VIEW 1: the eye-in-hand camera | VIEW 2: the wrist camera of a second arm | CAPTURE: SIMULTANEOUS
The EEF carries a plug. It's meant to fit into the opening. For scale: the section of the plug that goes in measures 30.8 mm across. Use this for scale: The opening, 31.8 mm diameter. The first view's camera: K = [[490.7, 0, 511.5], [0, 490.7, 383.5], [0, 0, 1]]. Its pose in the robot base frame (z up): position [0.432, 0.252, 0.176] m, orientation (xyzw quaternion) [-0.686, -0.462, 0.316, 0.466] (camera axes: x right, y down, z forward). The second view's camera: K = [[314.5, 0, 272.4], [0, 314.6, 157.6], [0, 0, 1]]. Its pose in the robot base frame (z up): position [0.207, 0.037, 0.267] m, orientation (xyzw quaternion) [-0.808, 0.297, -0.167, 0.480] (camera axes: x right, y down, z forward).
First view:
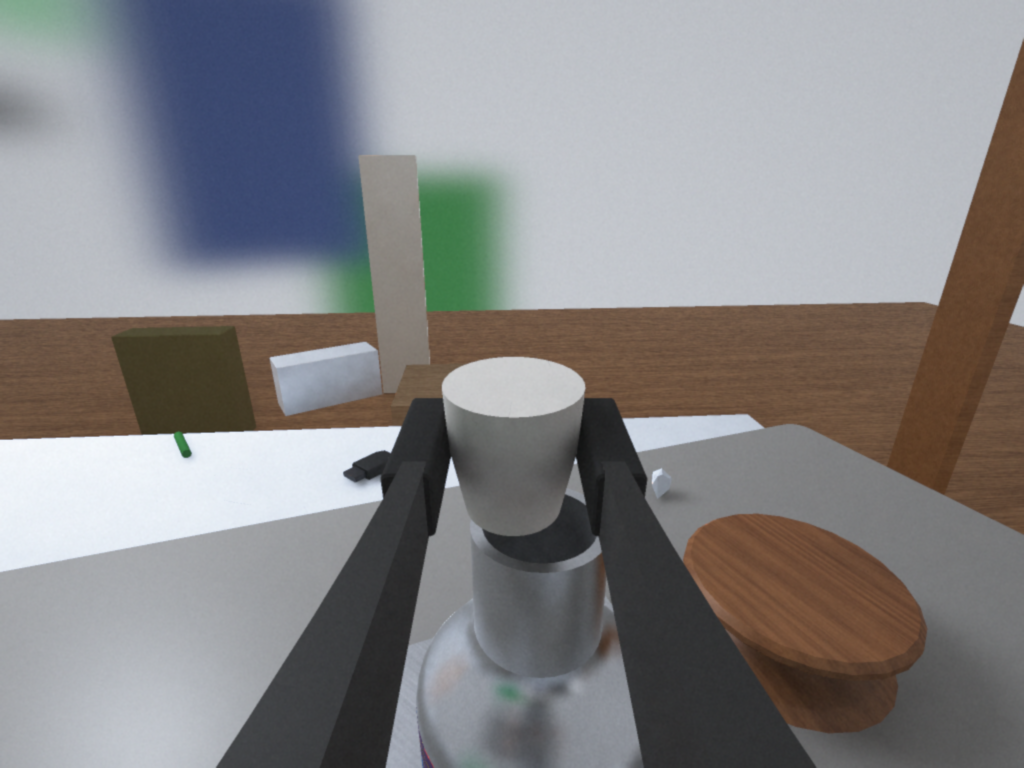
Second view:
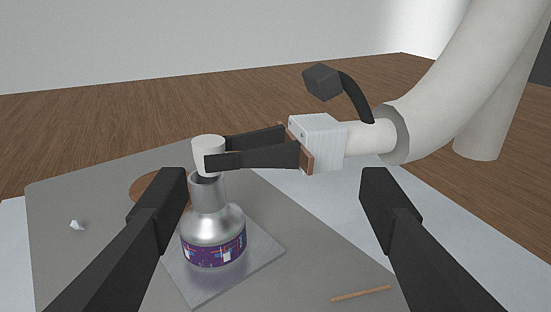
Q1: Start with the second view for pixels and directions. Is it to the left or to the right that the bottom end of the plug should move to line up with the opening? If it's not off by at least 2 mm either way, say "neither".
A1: left
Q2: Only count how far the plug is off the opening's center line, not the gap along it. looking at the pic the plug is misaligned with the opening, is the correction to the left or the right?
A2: to the left
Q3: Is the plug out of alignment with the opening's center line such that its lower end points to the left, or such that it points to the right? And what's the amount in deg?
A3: left, 3.3°
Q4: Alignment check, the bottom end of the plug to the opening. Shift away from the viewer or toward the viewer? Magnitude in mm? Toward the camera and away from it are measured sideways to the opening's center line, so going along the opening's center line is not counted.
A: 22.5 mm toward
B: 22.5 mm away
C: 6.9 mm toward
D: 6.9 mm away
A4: D
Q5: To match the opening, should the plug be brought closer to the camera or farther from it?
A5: Farther
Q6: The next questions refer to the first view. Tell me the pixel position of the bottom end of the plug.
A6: [513, 503]
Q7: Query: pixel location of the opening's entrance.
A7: [539, 522]
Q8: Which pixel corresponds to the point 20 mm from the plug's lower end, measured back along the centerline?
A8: [513, 436]
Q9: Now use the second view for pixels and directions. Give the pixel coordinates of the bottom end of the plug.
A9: [210, 171]
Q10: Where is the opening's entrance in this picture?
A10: [205, 176]
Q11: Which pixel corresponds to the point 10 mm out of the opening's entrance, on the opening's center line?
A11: [204, 167]
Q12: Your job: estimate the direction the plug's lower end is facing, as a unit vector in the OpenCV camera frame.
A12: [-0.04, 0.88, 0.47]
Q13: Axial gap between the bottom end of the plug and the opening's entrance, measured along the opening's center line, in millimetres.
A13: 9.5 mm
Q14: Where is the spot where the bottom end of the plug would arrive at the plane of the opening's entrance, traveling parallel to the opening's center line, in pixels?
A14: [211, 178]
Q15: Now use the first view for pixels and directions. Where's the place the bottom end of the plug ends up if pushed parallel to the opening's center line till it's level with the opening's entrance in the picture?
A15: [513, 533]
